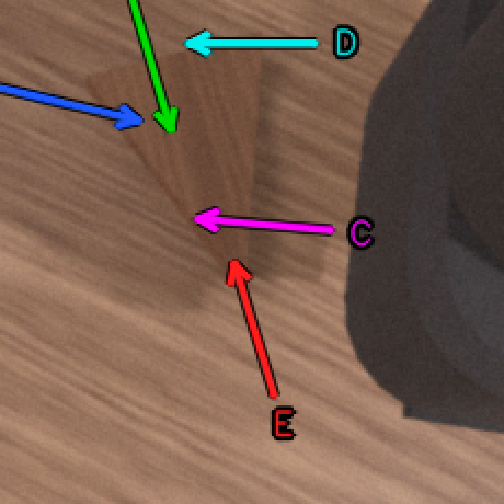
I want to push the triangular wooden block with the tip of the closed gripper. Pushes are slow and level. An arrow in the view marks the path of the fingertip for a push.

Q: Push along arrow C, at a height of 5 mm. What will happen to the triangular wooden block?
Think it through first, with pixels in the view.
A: The push goes from (330, 230) to (198, 218).
In the view, it goes mostly left.
The center of mass is at (196, 135).
The push's line passes below the center of mass.
Pushing left, below the center of mass, turns it clockwise.
Answer: It slides, and turns clockwise by about 30° (seen from above).
